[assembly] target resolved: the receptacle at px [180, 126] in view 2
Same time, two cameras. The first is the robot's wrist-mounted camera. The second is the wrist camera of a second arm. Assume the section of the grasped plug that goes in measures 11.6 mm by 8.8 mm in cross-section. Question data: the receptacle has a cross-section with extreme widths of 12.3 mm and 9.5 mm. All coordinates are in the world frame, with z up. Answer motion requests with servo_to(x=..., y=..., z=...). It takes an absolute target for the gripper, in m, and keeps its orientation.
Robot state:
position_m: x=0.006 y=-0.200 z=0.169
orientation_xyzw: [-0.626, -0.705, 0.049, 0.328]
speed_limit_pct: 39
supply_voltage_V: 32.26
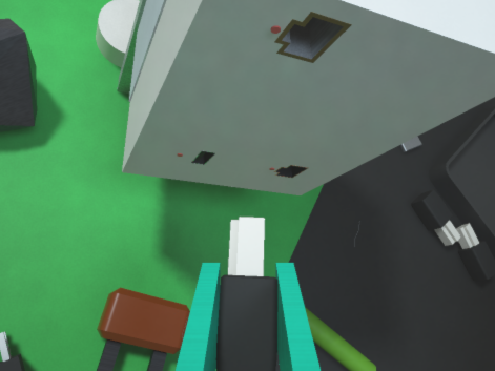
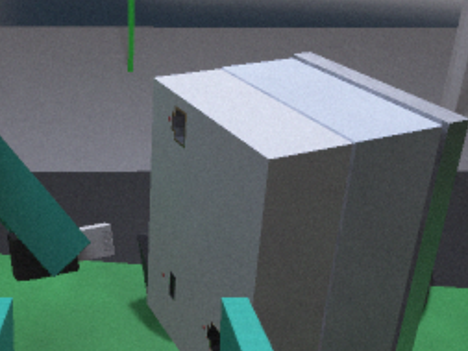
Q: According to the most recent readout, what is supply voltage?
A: 32.26 V

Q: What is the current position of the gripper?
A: x=0.006 y=-0.200 z=0.169
